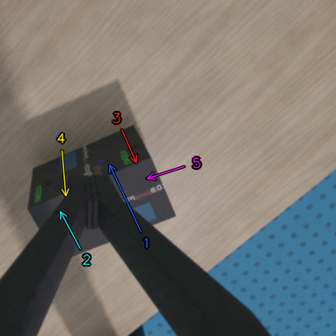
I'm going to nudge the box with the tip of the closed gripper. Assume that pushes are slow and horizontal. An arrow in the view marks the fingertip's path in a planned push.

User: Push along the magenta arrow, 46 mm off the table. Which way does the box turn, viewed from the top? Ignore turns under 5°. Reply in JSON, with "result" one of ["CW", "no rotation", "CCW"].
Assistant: {"result": "no rotation"}
